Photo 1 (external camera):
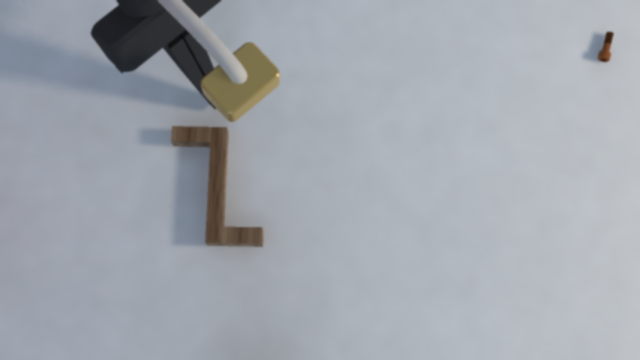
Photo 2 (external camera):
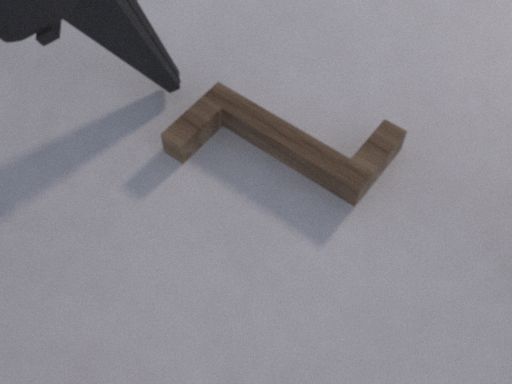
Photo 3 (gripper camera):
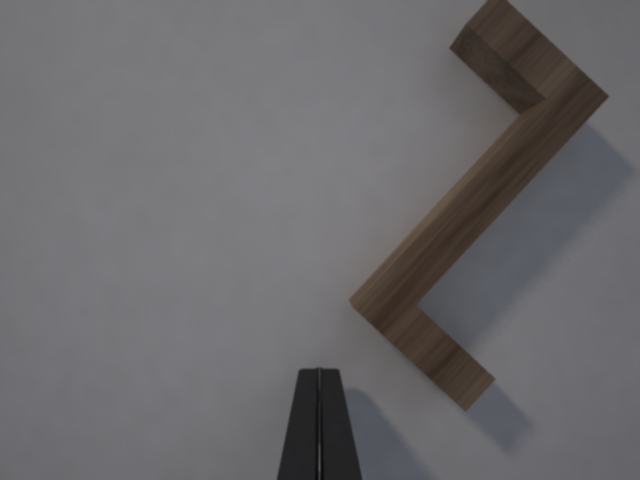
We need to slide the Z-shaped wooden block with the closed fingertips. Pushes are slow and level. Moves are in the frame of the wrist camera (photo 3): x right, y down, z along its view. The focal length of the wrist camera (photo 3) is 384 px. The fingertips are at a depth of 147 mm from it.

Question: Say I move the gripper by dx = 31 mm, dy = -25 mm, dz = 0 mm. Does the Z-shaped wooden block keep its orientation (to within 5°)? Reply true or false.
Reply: true

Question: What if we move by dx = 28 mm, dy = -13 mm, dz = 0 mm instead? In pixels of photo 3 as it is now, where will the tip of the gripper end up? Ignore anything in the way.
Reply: (391, 340)
